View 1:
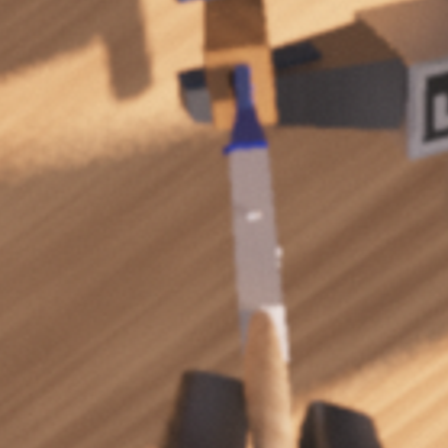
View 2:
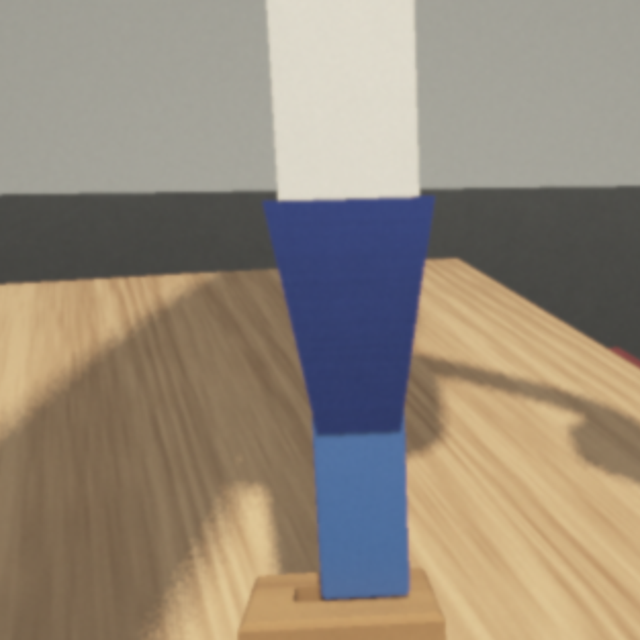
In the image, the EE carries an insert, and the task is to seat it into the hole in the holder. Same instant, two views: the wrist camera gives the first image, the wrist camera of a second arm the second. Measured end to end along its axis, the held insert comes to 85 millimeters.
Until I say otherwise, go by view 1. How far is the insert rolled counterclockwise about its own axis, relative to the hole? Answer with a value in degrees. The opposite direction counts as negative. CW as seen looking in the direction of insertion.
-2
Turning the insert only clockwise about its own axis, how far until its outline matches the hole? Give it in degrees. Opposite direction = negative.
-2
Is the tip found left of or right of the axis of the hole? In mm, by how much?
0.6 mm right
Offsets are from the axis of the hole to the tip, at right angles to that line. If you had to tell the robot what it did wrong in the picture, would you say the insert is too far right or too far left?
I'd say it's too far right.
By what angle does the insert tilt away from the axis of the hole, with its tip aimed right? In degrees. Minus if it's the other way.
-1
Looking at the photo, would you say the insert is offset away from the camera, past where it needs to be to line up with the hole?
No
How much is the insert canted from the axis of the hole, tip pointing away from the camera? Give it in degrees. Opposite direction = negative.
-1
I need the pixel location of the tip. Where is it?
(244, 80)
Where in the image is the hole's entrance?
(239, 90)
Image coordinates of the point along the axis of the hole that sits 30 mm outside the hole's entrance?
(243, 210)
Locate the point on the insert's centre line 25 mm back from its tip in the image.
(251, 180)
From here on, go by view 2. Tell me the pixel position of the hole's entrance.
(341, 592)
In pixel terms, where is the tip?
(365, 590)
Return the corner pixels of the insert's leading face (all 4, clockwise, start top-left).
(323, 586), (407, 581), (410, 595), (321, 599)
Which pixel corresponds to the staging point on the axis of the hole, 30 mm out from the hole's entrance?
(323, 111)
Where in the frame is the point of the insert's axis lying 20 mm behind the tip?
(352, 274)
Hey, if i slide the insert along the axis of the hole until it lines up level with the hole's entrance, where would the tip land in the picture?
(366, 595)
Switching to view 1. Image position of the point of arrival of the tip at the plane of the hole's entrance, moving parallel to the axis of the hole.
(243, 79)
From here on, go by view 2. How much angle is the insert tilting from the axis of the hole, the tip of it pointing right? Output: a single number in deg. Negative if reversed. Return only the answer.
1
